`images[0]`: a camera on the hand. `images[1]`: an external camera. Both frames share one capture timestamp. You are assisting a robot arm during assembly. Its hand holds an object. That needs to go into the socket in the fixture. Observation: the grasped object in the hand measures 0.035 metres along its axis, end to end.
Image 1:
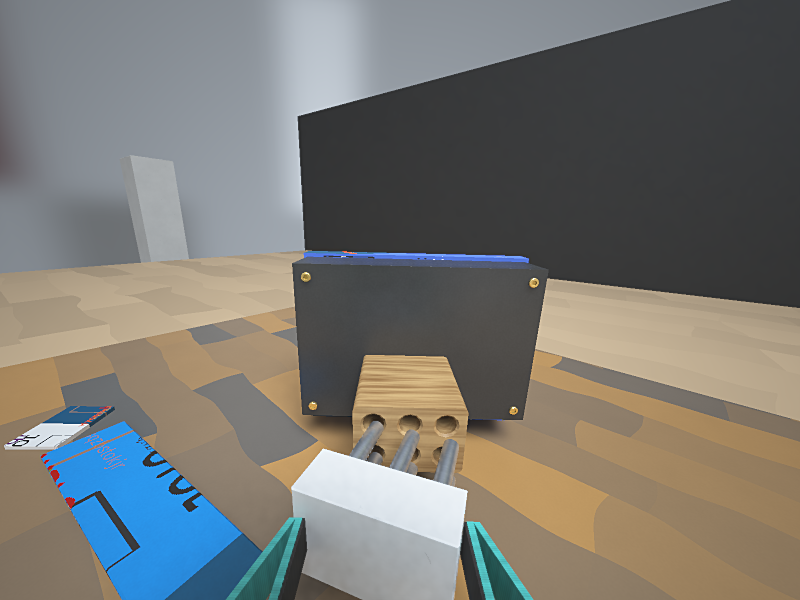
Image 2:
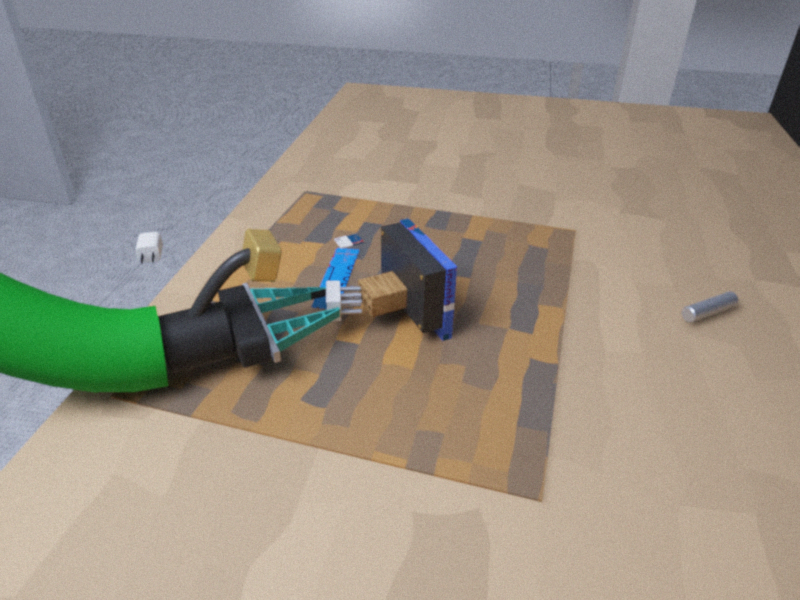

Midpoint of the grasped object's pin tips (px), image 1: [411, 452]
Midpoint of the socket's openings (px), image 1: [409, 440]
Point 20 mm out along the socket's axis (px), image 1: [412, 491]
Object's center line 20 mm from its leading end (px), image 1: [390, 503]
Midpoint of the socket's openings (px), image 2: [365, 298]
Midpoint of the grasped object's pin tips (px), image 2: [360, 299]
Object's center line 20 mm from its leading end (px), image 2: [341, 300]
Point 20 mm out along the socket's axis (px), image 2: [347, 302]
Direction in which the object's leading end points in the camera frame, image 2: [0.99, -0.04, 0.11]
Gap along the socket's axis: 5.0 mm
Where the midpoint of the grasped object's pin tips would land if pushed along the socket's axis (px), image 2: [365, 298]
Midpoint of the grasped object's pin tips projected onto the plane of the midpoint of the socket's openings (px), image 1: [410, 441]
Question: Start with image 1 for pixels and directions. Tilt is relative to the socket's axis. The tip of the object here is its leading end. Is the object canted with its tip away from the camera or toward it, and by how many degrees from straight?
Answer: Tip away from the camera, 3°
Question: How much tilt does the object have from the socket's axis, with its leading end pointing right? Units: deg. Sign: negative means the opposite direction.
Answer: +19
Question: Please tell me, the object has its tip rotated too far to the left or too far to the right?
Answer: Too far to the right.
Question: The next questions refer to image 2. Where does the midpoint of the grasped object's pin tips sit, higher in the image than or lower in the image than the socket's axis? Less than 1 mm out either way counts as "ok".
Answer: ok
